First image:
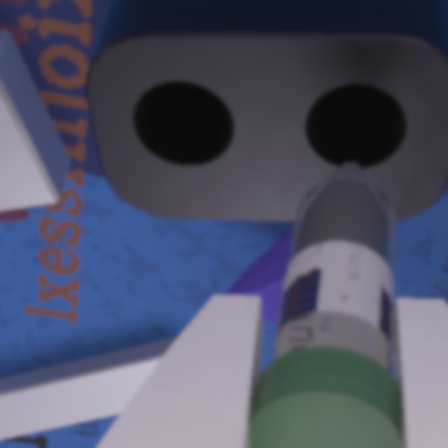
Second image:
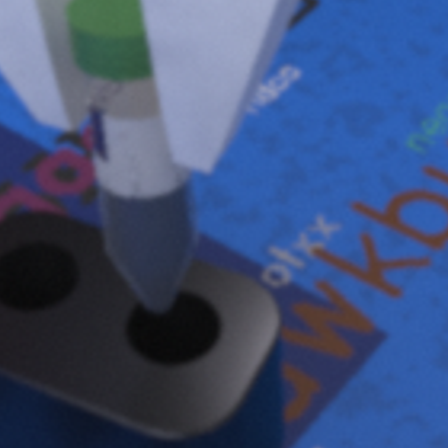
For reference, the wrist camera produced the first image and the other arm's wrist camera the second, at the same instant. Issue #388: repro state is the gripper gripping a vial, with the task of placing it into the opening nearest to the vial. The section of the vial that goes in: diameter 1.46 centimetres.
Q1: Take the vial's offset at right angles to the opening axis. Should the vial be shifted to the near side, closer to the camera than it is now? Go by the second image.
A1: No
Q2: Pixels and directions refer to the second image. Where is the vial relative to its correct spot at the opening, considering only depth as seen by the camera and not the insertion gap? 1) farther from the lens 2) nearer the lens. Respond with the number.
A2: 2
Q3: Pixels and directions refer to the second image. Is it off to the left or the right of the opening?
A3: left
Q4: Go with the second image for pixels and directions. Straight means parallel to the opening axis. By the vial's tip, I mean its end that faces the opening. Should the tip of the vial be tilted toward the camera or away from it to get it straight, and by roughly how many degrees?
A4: Away from the camera, 6°
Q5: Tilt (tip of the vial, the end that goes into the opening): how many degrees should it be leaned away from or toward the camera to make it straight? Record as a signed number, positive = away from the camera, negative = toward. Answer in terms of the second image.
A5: 6°
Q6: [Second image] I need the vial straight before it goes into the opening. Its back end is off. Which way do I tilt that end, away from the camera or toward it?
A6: Toward the camera.
